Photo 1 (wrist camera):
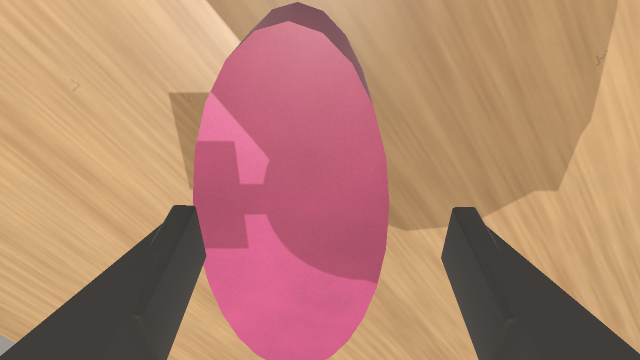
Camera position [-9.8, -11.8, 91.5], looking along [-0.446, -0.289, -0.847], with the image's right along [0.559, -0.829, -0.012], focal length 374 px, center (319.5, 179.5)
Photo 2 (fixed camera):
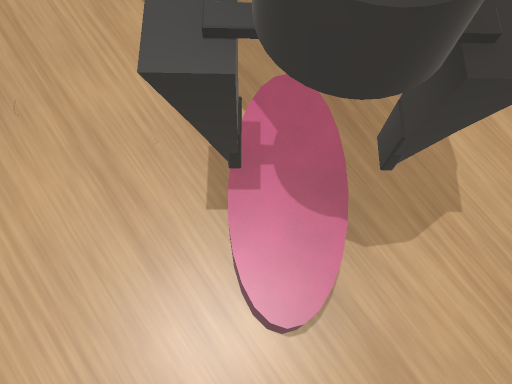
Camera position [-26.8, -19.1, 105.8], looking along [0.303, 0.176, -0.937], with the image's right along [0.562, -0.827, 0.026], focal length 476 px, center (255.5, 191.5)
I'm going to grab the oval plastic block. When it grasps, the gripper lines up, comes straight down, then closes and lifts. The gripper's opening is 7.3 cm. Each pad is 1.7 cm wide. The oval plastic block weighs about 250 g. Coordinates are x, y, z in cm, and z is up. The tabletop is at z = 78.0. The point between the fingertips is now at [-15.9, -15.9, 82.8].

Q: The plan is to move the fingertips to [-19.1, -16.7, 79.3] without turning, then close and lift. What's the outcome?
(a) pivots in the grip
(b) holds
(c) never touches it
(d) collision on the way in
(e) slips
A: b

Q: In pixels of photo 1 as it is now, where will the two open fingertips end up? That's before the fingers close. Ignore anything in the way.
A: [212, 233] and [384, 235]

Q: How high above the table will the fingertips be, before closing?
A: 1.3 cm

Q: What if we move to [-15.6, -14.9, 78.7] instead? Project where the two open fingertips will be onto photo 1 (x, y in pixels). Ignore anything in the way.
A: [212, 145] and [403, 146]

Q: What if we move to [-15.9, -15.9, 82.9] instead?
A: [201, 232] and [446, 234]

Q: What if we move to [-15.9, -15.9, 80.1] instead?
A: [223, 182] and [424, 183]

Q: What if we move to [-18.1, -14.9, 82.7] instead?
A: [145, 258] and [373, 260]

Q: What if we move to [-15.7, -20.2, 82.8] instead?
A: [324, 286] and [545, 288]

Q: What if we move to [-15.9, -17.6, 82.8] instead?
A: [252, 256] and [486, 258]

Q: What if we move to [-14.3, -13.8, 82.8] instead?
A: [154, 160] and [430, 161]
